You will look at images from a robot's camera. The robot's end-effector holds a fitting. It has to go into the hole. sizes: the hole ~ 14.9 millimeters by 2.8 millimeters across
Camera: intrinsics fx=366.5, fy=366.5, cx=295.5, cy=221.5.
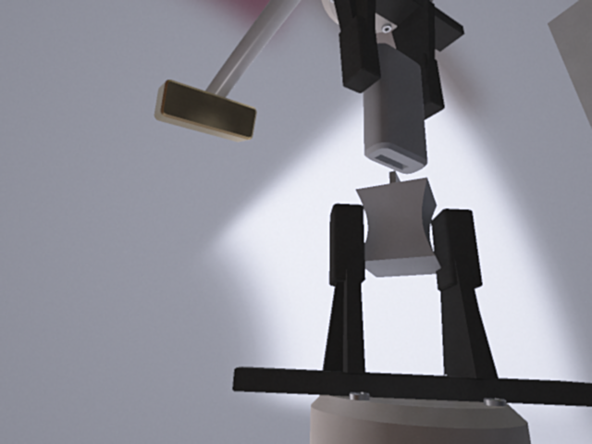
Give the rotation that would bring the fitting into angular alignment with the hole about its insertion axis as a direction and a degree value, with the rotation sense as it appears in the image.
anticlockwise 30 deg
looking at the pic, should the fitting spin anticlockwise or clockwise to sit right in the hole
anticlockwise
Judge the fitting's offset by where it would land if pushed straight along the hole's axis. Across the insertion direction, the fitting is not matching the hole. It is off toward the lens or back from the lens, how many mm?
Toward the lens, 5.3 mm.
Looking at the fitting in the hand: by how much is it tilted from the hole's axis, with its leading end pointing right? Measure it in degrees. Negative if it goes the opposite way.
-1
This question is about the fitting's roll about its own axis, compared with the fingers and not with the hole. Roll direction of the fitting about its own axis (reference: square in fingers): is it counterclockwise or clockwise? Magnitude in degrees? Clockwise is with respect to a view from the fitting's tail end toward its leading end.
Counterclockwise, 28 degrees
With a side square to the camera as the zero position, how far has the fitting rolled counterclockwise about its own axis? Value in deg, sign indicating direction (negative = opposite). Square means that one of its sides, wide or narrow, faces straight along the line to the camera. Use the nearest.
11
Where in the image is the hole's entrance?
(392, 162)
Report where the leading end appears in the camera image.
(396, 179)
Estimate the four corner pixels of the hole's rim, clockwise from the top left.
(375, 158), (380, 154), (408, 167), (402, 169)
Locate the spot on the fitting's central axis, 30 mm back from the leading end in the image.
(401, 260)
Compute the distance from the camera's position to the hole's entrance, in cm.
14.7 cm
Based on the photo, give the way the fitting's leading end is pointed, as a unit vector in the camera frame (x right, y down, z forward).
[0.04, -0.94, 0.35]
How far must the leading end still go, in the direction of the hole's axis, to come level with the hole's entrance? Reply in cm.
0.99 cm
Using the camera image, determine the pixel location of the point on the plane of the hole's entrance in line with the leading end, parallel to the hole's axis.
(395, 155)
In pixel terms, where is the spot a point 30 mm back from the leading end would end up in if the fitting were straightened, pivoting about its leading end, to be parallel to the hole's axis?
(400, 260)
